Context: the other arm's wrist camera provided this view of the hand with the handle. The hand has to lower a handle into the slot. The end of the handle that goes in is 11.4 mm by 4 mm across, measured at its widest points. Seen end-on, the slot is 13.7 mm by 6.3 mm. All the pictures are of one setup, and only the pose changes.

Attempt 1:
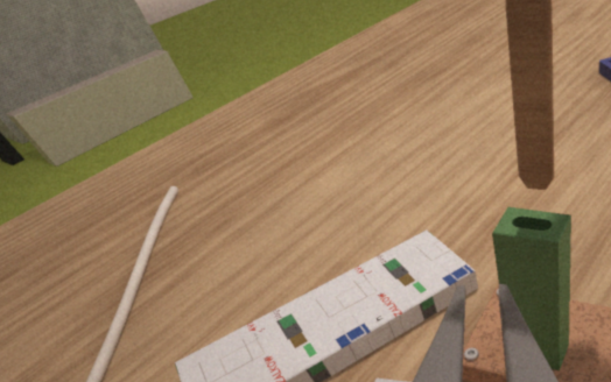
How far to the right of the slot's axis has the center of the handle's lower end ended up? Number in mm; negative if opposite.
2.2
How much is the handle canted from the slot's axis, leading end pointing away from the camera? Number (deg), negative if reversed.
0.0
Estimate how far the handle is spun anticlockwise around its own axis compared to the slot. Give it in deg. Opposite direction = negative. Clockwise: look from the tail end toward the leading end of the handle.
1.2
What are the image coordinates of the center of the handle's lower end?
(536, 187)

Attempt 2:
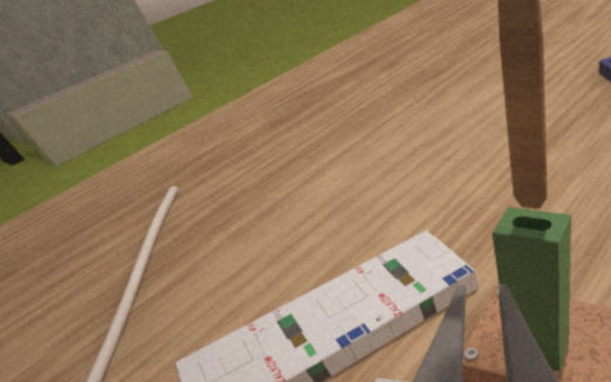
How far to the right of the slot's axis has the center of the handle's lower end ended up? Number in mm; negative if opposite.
0.0
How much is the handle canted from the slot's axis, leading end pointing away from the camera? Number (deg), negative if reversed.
0.0
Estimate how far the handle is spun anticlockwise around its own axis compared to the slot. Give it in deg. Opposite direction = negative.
0.0
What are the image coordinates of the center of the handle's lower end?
(530, 206)

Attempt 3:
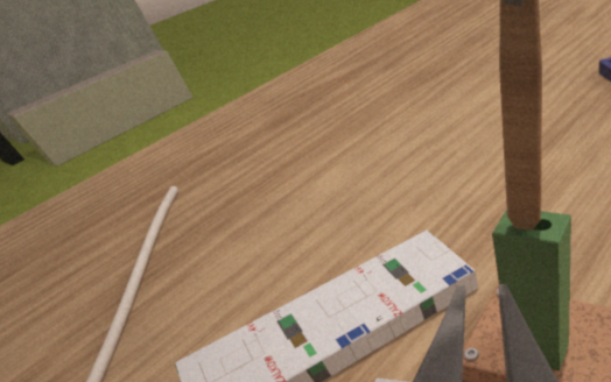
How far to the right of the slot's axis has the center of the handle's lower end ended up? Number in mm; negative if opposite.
-2.6
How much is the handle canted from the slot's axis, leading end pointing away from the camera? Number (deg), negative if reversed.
-2.1
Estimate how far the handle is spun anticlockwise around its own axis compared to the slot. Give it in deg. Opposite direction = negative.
3.3
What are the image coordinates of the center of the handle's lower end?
(524, 226)

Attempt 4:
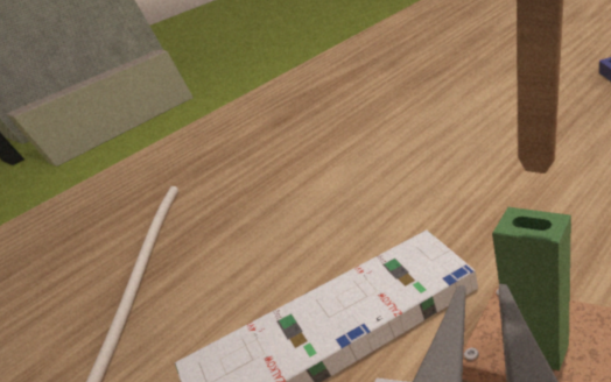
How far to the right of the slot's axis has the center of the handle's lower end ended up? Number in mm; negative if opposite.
2.2
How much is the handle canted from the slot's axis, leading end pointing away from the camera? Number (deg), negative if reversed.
-2.5
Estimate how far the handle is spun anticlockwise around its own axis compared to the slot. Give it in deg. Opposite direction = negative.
0.6
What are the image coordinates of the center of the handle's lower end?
(535, 170)

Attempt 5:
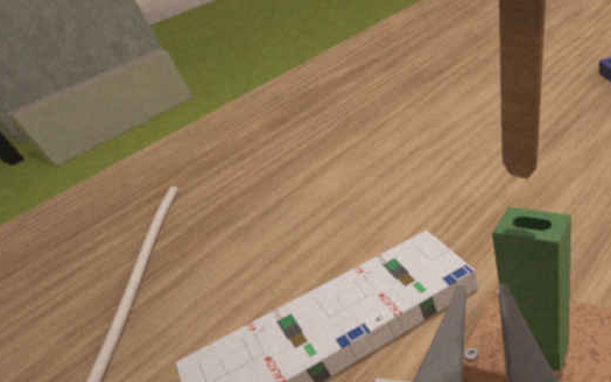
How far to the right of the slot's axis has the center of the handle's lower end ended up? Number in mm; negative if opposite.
-3.0
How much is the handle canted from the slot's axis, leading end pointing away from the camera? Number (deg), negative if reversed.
5.9
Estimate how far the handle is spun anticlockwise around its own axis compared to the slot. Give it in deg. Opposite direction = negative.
-4.5
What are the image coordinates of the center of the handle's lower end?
(519, 174)

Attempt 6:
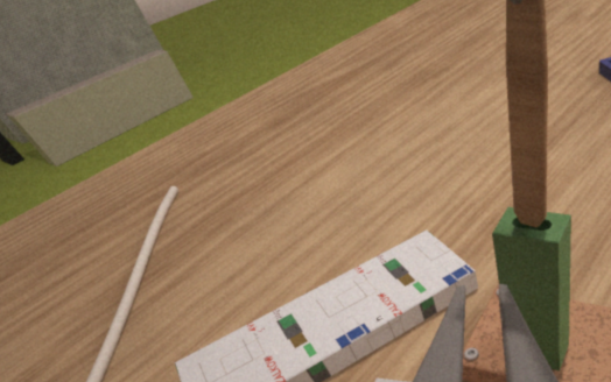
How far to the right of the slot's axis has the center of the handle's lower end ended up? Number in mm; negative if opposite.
-0.5
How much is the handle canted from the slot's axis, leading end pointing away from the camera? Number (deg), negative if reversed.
1.0
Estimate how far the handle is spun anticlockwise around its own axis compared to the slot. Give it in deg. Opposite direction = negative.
-7.0
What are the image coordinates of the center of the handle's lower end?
(530, 223)
